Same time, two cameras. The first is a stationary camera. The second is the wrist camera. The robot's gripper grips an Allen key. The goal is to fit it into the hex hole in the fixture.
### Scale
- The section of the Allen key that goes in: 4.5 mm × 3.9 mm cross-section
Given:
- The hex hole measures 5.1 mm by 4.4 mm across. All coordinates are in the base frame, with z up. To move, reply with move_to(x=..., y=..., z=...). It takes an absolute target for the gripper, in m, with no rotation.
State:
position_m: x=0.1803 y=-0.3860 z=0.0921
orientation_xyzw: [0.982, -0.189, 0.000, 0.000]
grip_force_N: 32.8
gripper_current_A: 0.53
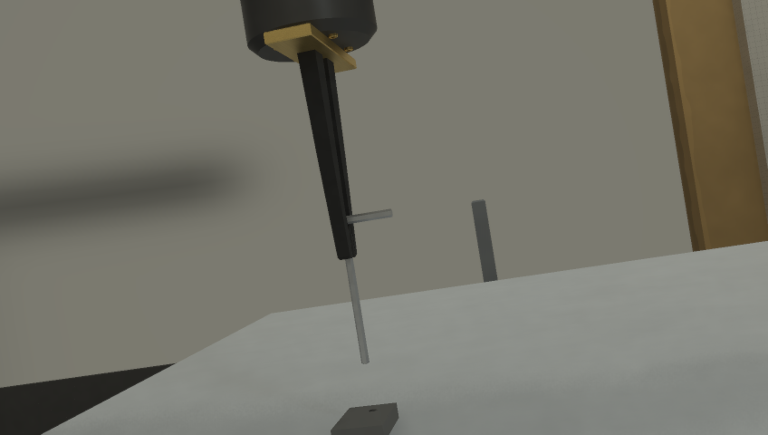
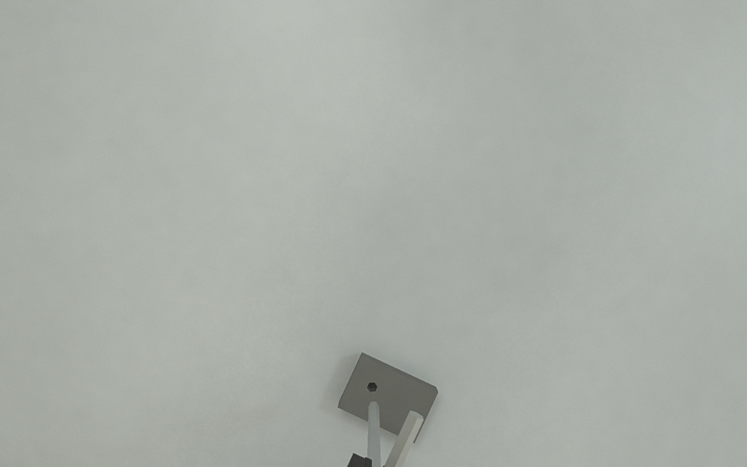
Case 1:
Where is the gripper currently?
x=0.1803 y=-0.3860 z=0.0921
